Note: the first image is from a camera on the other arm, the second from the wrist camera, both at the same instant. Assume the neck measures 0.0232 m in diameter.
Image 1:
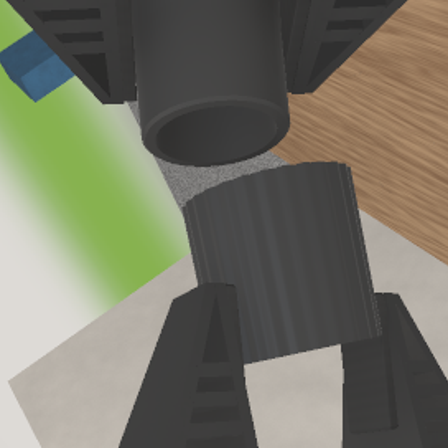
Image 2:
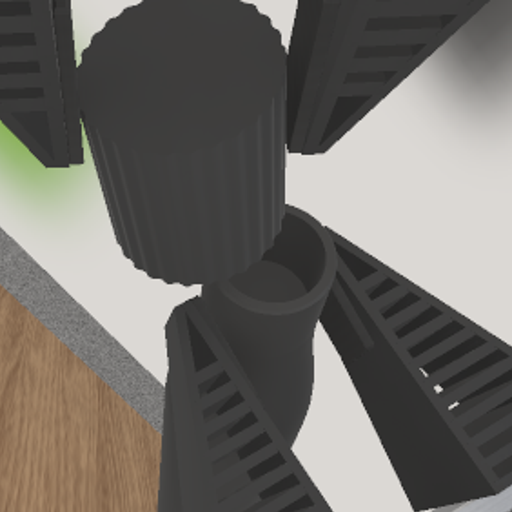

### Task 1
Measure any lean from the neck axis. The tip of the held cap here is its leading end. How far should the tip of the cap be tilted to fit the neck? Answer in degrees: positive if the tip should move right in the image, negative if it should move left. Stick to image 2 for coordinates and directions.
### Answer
-10°

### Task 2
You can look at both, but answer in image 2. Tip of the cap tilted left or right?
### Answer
Right

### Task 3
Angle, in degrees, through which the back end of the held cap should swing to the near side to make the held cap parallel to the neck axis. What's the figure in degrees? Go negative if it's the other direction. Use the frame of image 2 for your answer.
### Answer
0

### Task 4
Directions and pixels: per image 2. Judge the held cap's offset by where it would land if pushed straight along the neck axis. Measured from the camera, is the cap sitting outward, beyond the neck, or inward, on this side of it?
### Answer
Outward

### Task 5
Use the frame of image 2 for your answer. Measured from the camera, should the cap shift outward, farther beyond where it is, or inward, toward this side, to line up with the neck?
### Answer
Inward

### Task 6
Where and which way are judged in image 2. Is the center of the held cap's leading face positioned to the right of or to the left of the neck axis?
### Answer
Left

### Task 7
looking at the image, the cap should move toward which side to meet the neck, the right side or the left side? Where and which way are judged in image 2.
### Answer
the right side

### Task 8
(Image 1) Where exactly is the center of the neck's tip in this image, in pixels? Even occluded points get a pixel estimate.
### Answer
(216, 136)

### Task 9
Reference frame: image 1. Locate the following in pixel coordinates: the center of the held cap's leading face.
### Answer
(265, 191)

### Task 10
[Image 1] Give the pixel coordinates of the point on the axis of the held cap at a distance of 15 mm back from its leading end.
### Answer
(282, 278)

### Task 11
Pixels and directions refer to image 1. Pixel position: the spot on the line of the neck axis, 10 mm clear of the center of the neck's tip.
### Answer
(222, 200)

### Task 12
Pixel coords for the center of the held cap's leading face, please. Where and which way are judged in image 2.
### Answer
(198, 212)

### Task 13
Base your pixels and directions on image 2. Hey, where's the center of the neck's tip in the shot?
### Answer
(272, 255)

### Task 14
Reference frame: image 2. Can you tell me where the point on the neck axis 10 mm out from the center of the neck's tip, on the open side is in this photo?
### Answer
(282, 216)

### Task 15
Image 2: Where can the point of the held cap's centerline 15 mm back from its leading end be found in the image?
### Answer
(188, 144)

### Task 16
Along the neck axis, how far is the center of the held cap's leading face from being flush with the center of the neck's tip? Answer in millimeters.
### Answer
5 mm

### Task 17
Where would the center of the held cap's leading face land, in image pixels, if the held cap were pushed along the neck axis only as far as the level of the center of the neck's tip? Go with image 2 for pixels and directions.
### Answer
(195, 232)

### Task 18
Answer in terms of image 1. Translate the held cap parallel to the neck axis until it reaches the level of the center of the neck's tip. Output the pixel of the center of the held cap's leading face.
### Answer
(262, 162)
